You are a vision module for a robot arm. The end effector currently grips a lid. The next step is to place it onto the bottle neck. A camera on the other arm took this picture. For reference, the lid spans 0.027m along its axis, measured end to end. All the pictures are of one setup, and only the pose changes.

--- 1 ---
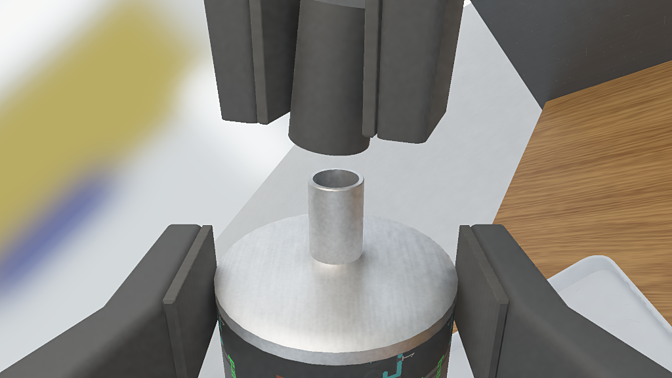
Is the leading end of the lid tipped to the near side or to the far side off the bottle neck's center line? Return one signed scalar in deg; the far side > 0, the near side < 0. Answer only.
+3
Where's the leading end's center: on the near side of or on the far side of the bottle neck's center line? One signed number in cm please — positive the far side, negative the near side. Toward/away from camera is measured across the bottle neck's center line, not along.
-0.12
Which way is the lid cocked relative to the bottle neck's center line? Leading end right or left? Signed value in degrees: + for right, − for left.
-7
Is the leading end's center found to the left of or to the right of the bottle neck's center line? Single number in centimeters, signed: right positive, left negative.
-0.15
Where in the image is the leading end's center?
(328, 139)
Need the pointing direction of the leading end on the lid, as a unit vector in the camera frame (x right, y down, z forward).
[-0.13, 0.88, 0.45]

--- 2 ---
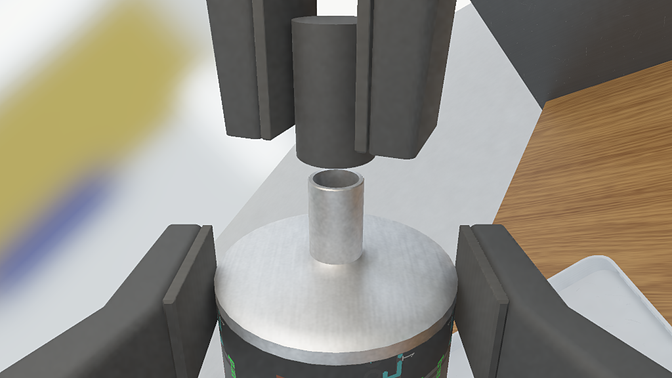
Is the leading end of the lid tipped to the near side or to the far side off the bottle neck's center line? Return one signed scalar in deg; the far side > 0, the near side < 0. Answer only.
0
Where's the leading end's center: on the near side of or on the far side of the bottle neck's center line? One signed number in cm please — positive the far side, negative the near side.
0.00
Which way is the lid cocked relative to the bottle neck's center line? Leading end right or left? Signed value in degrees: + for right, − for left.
0
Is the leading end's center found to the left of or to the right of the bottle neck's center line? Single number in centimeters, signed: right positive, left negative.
0.00
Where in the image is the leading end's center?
(335, 154)
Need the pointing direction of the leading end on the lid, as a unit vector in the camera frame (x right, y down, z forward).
[0.00, 0.91, 0.42]

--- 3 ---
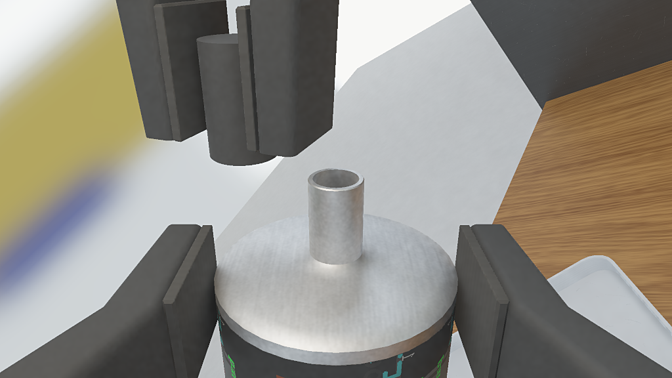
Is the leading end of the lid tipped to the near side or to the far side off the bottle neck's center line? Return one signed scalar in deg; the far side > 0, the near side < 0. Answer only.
0
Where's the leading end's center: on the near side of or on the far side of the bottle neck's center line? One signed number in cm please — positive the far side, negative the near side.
+1.69
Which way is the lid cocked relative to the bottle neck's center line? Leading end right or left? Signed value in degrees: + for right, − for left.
0
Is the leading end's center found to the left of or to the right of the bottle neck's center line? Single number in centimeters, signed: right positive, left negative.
-2.02
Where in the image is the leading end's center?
(245, 153)
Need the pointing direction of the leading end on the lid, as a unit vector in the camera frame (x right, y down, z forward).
[0.00, 0.91, 0.42]

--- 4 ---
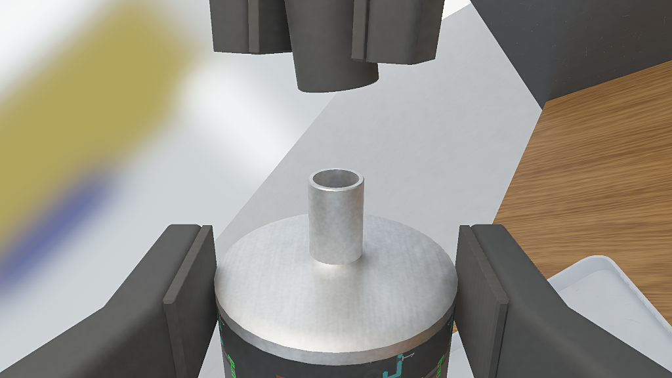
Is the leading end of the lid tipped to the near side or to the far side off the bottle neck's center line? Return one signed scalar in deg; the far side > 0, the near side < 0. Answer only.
-3
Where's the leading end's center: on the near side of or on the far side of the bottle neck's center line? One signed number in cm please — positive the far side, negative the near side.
+0.34
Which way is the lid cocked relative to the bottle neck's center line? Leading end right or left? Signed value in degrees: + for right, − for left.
+7
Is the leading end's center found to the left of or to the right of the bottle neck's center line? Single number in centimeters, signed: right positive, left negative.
+0.05
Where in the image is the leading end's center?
(338, 84)
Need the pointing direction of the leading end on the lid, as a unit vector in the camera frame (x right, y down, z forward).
[0.12, 0.92, 0.37]

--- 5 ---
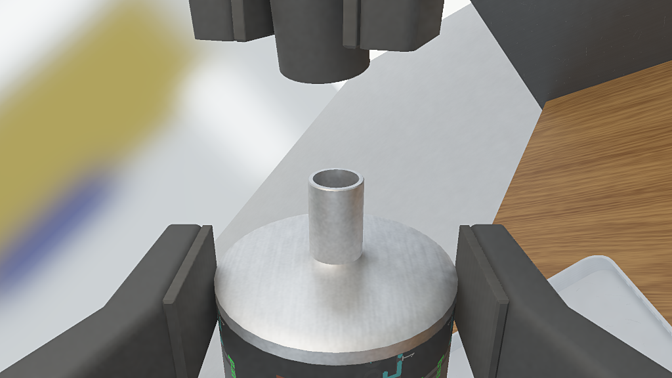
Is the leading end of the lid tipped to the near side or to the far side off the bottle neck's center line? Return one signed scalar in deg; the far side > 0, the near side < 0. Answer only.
+11
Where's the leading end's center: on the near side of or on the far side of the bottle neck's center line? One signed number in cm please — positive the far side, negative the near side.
-0.49
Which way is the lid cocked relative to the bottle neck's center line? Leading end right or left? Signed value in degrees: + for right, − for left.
+4
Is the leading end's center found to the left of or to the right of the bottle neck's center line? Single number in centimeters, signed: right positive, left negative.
-0.21
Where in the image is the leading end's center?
(324, 65)
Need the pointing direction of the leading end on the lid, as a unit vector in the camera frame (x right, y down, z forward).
[0.06, 0.81, 0.58]

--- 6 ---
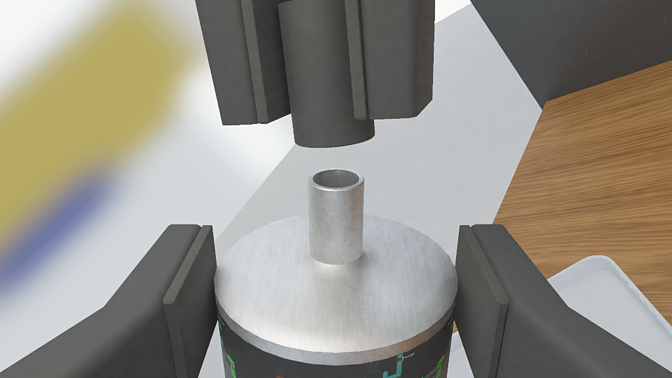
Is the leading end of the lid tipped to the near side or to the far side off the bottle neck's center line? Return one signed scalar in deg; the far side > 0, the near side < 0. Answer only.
-7
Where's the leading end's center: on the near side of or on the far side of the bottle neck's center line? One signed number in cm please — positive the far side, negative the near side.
-0.02
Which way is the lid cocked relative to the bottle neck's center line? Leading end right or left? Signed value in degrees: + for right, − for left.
+5
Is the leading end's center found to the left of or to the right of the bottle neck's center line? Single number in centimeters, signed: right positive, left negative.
-0.02
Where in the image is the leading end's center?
(334, 138)
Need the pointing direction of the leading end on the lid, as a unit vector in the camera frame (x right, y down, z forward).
[0.09, 0.95, 0.29]

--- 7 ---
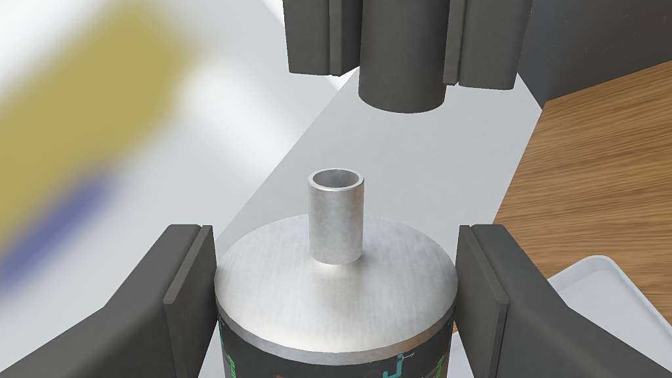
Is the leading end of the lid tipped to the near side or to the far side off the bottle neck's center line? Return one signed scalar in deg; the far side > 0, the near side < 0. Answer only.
+9
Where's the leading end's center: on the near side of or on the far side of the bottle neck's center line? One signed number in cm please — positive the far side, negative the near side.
-0.16
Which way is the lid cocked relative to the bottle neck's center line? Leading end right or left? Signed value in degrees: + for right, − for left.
-2
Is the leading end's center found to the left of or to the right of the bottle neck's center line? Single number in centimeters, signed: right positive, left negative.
+1.27
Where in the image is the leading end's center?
(400, 96)
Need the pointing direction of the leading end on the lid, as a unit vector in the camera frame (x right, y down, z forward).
[-0.03, 0.84, 0.55]

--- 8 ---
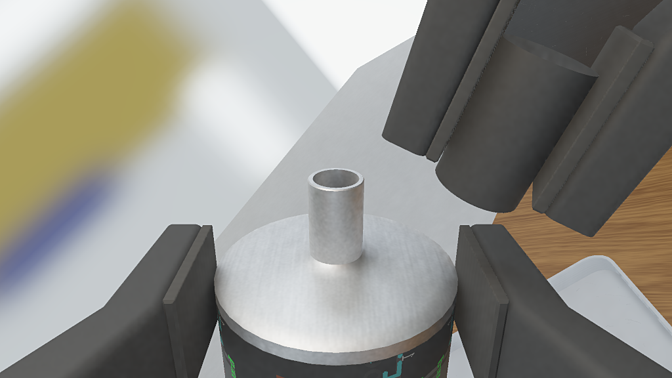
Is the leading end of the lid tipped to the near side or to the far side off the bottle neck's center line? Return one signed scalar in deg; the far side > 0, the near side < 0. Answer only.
+4
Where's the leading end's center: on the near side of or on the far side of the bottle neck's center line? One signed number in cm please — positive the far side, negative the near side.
-0.70
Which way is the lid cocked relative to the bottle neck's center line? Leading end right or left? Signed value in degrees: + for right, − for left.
-19
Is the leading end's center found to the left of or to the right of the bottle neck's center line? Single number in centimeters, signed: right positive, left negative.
+2.79
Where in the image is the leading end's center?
(475, 187)
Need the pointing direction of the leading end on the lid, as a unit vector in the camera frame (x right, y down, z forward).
[-0.32, 0.81, 0.49]
